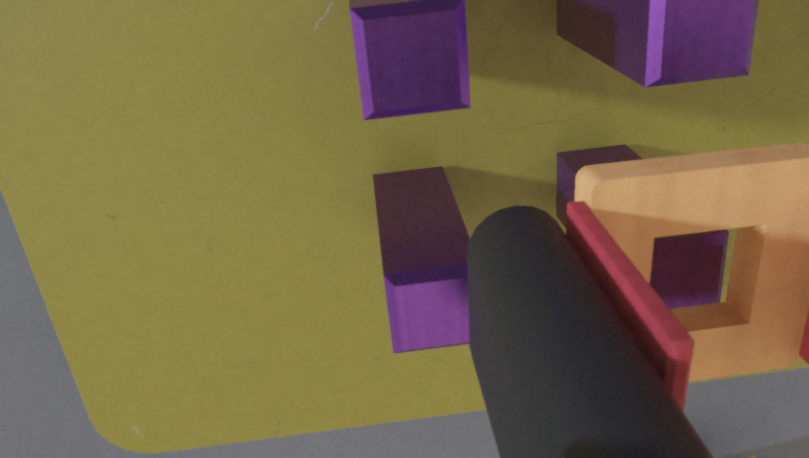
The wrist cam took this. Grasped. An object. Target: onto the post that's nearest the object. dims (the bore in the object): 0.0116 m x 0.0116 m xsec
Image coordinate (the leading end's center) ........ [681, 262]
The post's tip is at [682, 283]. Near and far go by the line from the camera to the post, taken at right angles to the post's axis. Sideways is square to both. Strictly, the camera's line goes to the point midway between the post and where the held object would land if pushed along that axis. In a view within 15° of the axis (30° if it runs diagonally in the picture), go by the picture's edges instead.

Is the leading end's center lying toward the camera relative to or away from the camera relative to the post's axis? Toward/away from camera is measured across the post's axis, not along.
toward
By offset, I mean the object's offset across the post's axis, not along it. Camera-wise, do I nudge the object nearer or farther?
farther
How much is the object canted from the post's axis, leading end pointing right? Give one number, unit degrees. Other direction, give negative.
-3
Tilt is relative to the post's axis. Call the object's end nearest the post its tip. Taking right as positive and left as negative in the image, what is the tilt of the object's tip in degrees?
-3°
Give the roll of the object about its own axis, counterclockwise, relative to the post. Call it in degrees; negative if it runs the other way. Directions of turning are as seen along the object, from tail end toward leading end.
-2
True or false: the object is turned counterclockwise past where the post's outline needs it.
False
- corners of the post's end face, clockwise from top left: [648, 254], [723, 245], [715, 310], [643, 319]
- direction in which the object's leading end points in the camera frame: [-0.12, -0.41, 0.90]
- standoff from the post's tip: 4.5 mm
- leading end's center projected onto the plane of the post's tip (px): [663, 243]
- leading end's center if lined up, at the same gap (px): [700, 303]
